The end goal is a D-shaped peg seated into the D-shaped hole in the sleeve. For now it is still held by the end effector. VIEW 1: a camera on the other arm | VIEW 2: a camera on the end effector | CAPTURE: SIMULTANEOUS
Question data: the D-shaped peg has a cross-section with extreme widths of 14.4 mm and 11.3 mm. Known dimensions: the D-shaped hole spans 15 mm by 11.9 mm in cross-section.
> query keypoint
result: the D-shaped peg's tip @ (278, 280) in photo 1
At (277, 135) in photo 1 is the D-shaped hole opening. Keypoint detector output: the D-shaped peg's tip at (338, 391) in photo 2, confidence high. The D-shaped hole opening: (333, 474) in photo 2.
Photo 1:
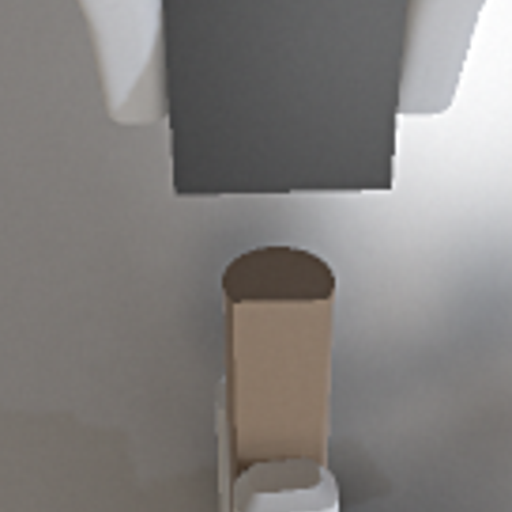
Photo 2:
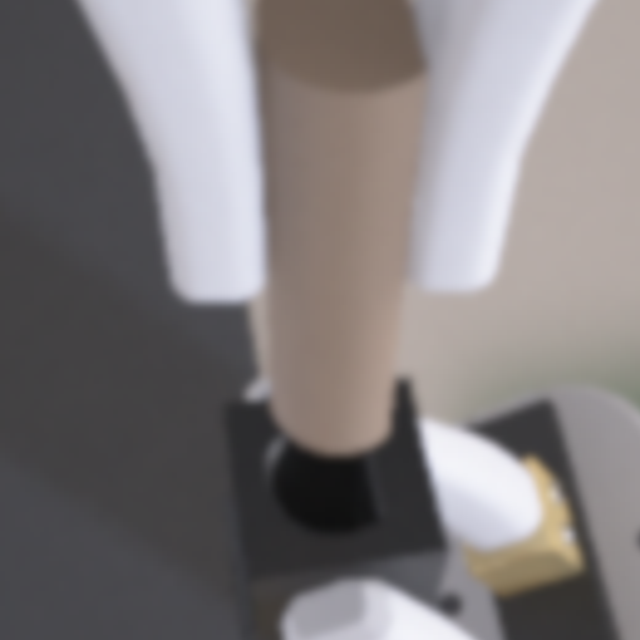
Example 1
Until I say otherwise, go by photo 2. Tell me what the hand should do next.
It's lined up and straight, so slide it straight in.
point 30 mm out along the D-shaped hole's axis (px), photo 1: (277, 331)
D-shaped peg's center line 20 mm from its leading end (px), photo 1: (277, 394)
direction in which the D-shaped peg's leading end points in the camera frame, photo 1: [-0.03, -0.81, -0.59]
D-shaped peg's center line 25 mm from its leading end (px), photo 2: (343, 260)
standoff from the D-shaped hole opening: 21.3 mm
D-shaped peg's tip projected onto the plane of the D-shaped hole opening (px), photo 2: (334, 475)
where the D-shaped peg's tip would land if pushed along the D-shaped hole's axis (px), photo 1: (278, 136)
